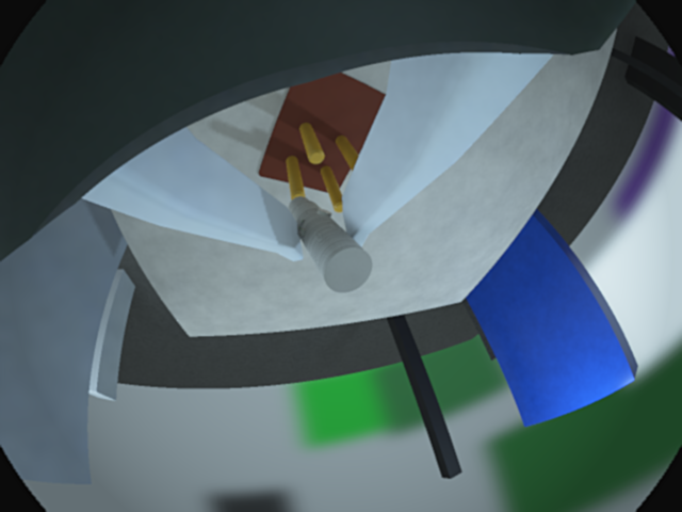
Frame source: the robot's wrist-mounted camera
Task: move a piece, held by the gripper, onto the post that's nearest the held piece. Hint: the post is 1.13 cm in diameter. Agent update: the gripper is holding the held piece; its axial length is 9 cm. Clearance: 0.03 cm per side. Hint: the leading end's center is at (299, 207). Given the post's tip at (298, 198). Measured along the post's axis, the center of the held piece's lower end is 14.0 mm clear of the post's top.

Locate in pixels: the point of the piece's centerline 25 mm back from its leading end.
(308, 218)
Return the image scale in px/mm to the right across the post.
1.3
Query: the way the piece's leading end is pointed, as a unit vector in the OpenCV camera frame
[-0.36, -0.44, 0.82]
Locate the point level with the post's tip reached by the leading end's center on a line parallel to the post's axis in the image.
(297, 196)
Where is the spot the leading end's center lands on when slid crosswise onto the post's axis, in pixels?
(300, 209)
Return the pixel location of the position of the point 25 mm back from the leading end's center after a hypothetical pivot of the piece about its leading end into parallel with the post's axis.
(304, 231)
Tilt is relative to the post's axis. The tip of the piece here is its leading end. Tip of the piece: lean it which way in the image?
Right
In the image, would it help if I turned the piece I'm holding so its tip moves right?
Yes
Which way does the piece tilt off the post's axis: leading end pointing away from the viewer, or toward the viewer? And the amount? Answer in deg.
away, 20 degrees
